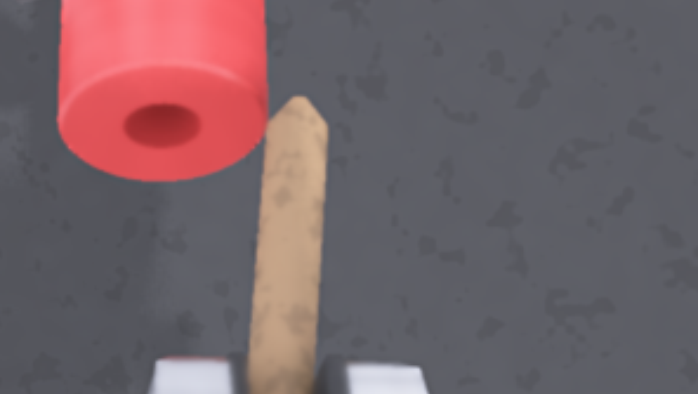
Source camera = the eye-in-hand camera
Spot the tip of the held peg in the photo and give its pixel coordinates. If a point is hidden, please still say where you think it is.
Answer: [299, 100]

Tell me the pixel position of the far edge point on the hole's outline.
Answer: [164, 148]

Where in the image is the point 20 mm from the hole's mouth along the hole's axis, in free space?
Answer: [162, 339]

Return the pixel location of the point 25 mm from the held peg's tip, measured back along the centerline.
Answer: [280, 377]

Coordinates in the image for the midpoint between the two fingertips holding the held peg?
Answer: [272, 384]

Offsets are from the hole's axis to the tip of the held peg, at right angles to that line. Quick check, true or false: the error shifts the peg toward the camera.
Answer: True

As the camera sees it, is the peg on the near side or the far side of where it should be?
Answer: the near side

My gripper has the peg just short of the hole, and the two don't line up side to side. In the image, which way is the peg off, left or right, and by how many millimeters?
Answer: Right, 11.0 mm

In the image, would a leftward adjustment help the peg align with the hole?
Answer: Yes

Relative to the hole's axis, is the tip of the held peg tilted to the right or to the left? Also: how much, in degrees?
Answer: right, 5°

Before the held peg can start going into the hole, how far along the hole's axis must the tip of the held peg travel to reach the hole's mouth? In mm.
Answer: 0.6 mm

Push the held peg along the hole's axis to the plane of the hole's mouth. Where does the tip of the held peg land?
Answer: [299, 95]

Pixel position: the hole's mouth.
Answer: [162, 126]
